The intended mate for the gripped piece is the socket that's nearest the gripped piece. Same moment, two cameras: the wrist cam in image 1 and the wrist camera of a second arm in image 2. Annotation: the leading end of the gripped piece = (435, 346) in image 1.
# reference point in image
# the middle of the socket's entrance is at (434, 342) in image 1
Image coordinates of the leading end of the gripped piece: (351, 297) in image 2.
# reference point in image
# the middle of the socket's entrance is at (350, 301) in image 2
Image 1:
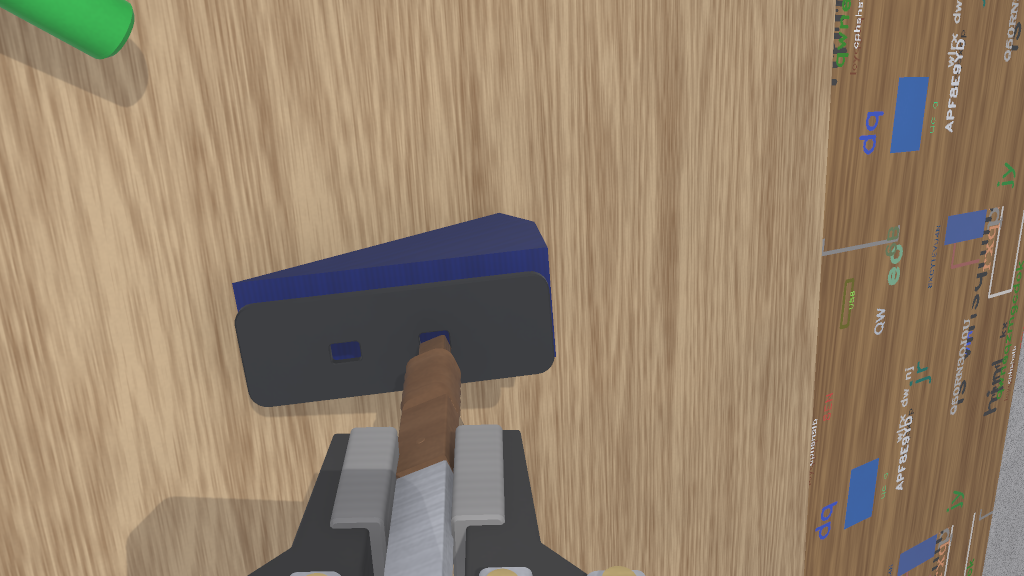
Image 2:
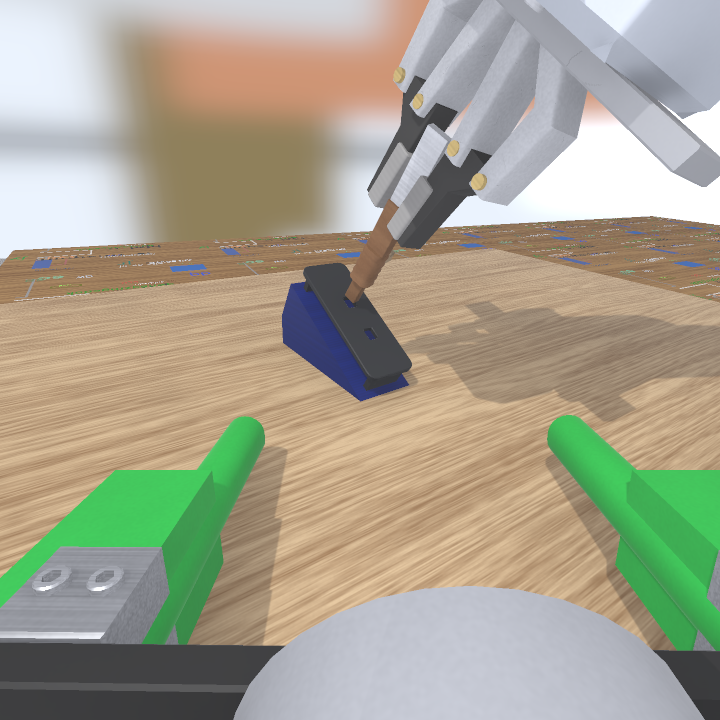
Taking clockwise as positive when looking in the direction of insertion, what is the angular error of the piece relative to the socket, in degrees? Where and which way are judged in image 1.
-18°

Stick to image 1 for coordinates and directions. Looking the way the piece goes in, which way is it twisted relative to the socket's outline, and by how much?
Counterclockwise, 18°

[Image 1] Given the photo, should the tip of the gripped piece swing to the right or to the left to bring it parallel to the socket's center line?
Left

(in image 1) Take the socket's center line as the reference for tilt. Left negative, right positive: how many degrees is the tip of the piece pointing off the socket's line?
3°

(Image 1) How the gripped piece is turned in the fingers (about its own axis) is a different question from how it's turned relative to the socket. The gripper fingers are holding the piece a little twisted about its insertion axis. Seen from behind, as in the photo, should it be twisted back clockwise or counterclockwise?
Clockwise

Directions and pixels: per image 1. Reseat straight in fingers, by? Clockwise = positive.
+22°

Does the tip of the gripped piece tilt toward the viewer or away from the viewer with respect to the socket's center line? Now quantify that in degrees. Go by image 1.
Toward, 2°
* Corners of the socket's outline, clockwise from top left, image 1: (418, 334), (448, 330), (450, 350), (421, 353)
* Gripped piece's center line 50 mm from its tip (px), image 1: (425, 473)
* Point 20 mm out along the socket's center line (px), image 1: (437, 379)
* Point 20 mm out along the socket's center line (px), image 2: (364, 269)
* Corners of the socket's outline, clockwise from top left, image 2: (342, 297), (350, 296), (357, 306), (349, 307)
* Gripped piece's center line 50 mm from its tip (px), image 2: (399, 209)
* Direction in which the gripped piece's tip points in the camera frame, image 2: [-0.37, 0.56, 0.74]
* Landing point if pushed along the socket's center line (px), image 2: (350, 301)
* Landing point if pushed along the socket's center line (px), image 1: (435, 342)

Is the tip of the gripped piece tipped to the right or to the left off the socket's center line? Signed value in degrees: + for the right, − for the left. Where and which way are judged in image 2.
-4

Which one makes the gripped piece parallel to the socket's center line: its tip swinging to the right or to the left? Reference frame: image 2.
Right

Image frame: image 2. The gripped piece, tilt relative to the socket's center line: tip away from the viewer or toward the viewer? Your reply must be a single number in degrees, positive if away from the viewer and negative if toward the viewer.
1

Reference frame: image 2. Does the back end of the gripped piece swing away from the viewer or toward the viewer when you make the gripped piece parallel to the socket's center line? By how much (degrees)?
Away, 1°
